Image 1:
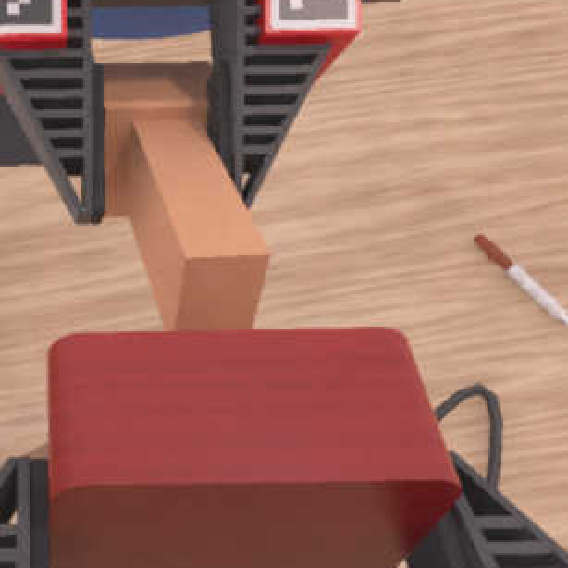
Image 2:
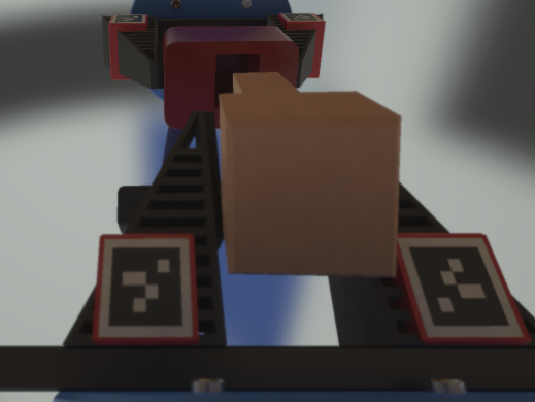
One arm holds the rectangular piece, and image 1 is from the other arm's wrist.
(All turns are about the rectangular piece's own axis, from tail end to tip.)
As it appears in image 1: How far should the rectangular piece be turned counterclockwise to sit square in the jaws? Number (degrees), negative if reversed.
2
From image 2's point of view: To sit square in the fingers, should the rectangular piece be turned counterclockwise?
No
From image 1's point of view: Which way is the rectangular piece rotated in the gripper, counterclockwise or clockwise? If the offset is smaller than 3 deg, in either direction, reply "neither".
neither
